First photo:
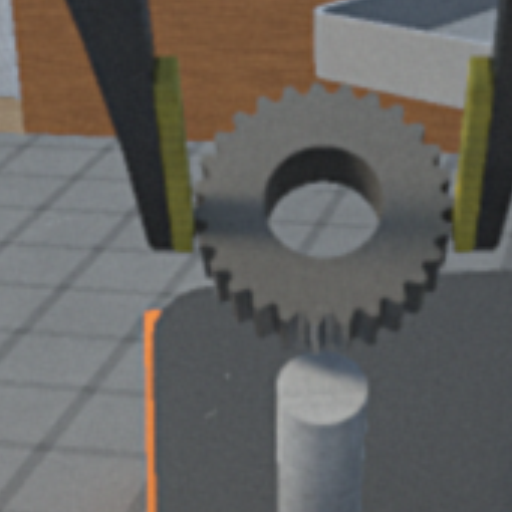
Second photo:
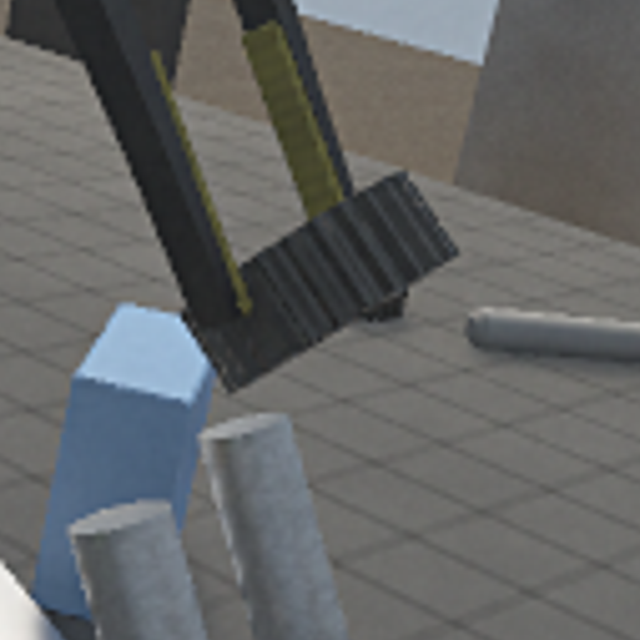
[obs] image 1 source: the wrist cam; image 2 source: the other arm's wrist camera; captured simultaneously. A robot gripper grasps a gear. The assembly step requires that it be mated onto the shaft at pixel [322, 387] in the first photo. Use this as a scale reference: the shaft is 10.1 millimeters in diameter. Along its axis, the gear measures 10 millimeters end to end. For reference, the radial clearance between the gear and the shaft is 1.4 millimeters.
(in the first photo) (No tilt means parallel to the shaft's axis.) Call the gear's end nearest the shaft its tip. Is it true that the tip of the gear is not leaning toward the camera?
Yes
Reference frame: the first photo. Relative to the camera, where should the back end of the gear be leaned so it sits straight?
Away from the camera
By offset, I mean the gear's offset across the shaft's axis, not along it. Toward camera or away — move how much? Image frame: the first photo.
15 mm toward the camera.
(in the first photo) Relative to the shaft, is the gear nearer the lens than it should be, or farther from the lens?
Farther
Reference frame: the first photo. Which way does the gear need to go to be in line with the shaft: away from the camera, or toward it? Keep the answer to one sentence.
It needs to go toward the camera.
